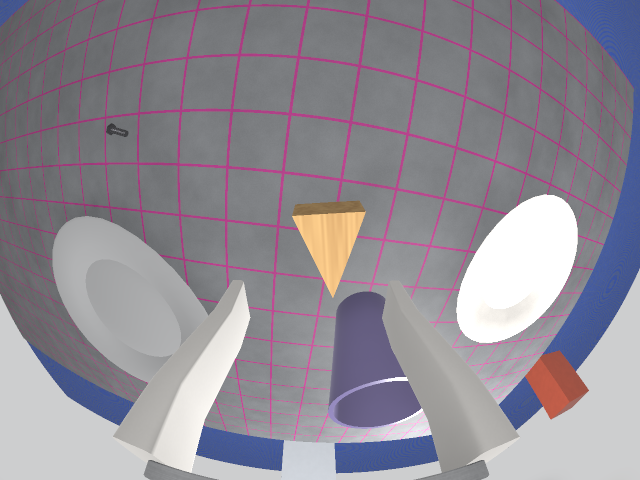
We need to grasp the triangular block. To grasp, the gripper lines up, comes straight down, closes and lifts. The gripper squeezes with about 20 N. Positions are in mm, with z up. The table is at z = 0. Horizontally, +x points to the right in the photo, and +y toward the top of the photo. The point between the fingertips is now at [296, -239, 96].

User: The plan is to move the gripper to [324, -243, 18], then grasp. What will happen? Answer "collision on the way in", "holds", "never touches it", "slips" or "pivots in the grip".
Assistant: collision on the way in

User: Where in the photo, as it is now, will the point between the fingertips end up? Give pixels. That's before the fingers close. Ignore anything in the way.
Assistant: [354, 241]

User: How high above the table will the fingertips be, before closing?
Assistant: 18 mm
